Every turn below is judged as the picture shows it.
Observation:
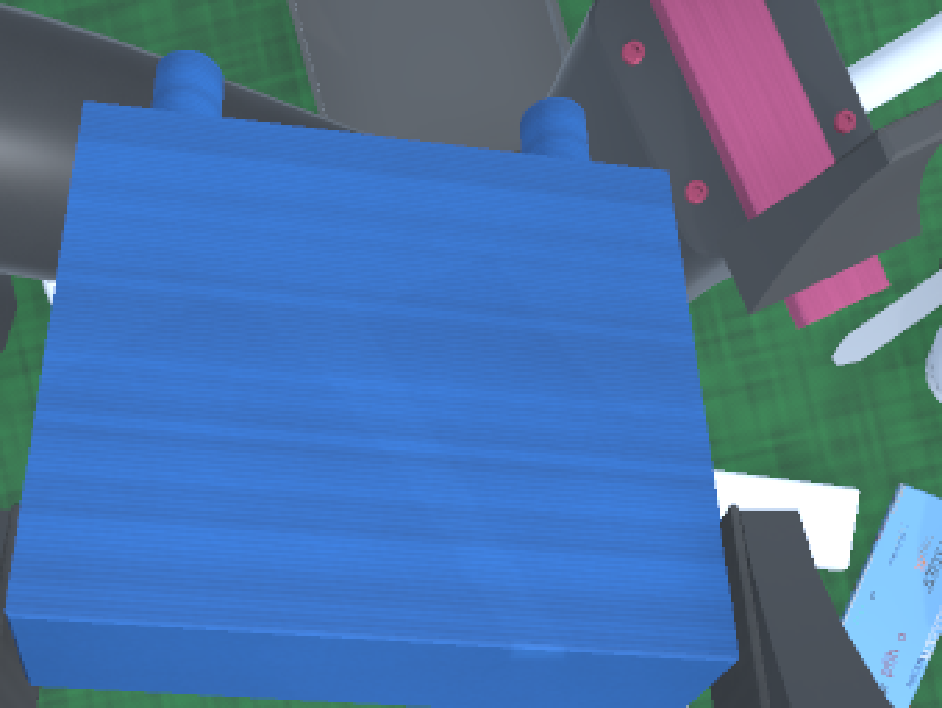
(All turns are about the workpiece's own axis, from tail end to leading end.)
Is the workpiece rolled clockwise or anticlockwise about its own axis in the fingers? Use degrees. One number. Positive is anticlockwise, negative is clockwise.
-8.5
